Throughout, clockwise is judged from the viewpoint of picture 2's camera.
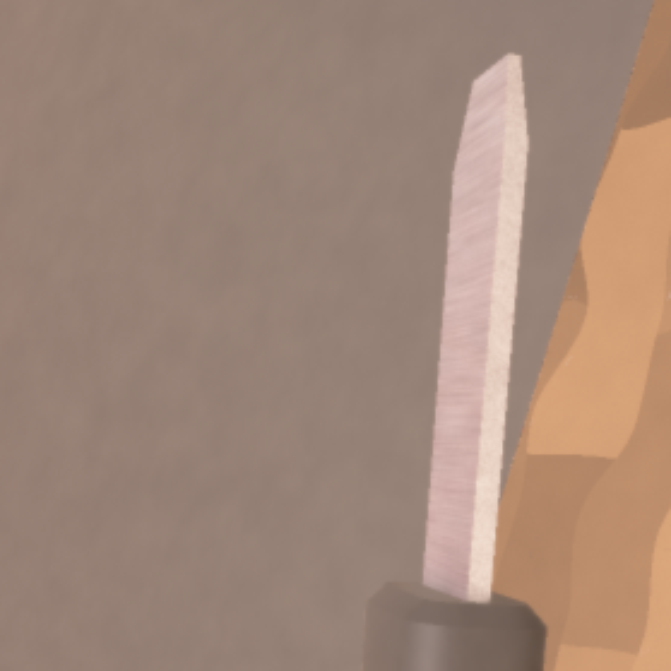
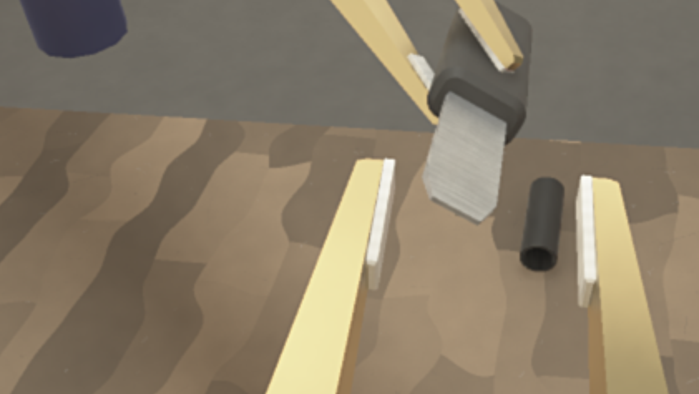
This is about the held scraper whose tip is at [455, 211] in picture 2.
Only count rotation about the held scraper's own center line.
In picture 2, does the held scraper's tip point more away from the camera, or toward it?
Toward
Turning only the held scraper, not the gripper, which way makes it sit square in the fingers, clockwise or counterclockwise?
Clockwise
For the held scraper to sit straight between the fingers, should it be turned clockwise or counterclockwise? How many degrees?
Clockwise, 16.8°
